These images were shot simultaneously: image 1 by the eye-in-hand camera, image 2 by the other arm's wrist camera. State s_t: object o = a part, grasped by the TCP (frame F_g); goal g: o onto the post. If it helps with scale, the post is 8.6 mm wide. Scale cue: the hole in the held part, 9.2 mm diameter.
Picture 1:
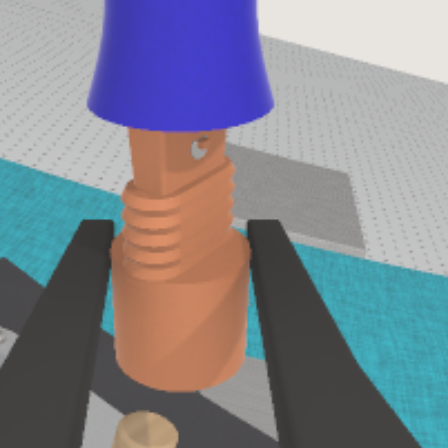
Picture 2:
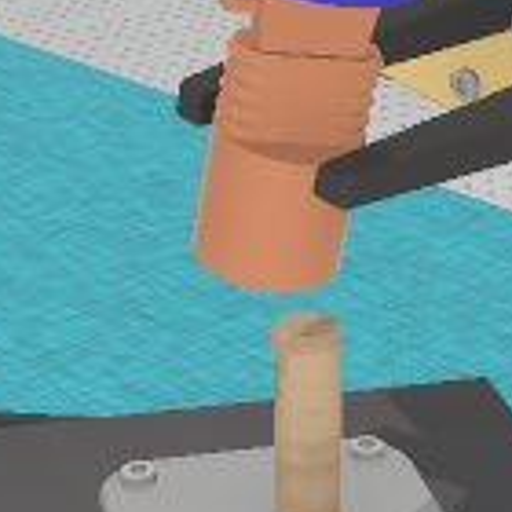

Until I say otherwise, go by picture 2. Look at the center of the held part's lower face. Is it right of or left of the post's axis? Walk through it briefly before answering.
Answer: Lower end at (265, 254), post at (307, 323)
Gap along the axis ≈ 10.5 mm
Pushed straight on, it lands at (266, 334)
Its miss has a component of 41.5 px left
Scale that way ≈ 8.14 px/mm
Offset = 41.5 / 8.14 = 5.1 mm
Final answer: Left
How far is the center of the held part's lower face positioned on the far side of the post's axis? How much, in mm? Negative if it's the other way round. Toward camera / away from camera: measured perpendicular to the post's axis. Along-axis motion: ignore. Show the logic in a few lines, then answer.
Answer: Picture 2: lower end at (265, 254), post at (307, 323)
Picture 1: lower end at (180, 352), post at (149, 428)
Let g be the gap along the axis, d the offset away from picture 2's camera, and s the offset to the right in picture 2
s ≈ -5.1 mm
In picture 2 it looks 8.3 mm out along the axis: 0.92 g + 0.4 d + 0.01 s = 8.3
In picture 1 it looks 0.8 mm across the axis (right is positive): 0.77 d - 0.63 s = 0.8
Solving: g = 10.4 mm, d = -3.1 mm
Final answer: -3.1
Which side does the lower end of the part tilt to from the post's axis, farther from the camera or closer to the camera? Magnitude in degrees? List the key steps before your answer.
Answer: If it were straight, the part would be seen about 69° from end-on
It's seen about 60° from end-on
Its tail end leans 69 - 60 = 9° closer to the camera, so its lower end points farther from the camera
Final answer: Farther, 9 deg
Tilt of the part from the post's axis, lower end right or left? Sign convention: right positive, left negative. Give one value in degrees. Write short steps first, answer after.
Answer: Lower end at (265, 254)
30 mm back along its center line: (311, 25)
If it were straight, that would be at (263, 7)
The difference has a component of 47.2 px right
At about 8.94 px/mm, that's 47.2 / 8.94 = 5.3 mm
Its tail end leans asin(5.3 / 30) = 10° that way, so its lower end points left
Final answer: -10
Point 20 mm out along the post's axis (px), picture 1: (184, 321)
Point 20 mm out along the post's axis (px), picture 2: (308, 170)
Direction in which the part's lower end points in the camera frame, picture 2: [-0.19, 0.82, 0.54]
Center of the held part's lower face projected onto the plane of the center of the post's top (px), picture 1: (163, 405)
